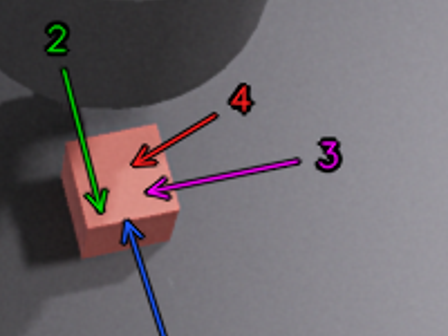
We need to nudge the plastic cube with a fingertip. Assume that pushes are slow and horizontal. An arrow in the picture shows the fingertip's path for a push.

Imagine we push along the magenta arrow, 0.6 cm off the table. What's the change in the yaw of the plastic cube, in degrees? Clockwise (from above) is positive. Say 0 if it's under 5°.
0

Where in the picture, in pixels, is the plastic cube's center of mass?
(118, 192)

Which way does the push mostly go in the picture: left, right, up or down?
left
